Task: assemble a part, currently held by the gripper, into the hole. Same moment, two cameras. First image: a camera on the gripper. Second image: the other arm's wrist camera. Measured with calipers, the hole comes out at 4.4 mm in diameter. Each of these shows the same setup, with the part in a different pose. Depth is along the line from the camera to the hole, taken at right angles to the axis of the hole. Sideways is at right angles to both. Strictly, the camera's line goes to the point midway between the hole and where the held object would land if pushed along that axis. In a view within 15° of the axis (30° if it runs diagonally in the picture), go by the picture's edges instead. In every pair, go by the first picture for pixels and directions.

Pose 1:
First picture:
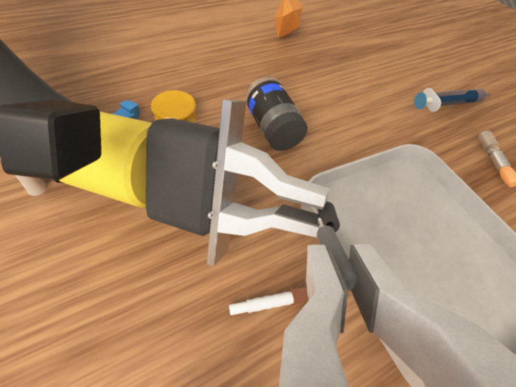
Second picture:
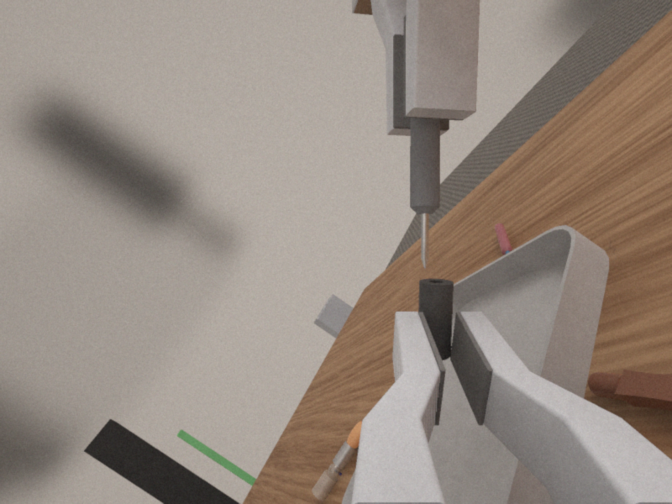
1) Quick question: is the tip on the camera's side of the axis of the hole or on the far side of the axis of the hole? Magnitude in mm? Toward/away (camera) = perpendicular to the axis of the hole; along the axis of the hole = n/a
8.2 mm to the camera's side

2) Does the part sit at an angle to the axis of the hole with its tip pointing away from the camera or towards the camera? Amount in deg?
2.6 degrees towards

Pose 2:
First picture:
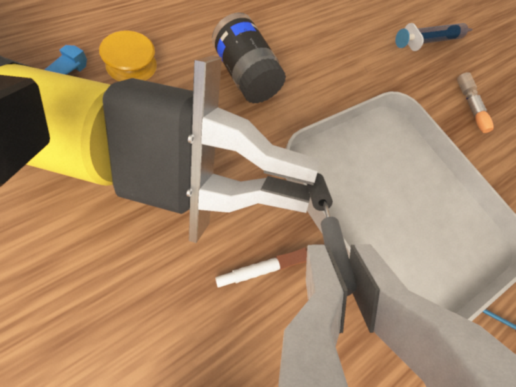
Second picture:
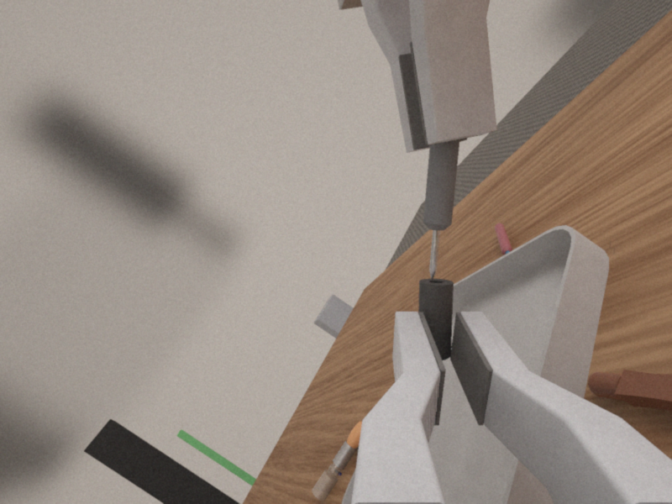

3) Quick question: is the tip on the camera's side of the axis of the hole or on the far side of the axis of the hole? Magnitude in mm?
0.7 mm to the camera's side

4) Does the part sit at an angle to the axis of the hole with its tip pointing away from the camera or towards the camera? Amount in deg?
1.4 degrees towards
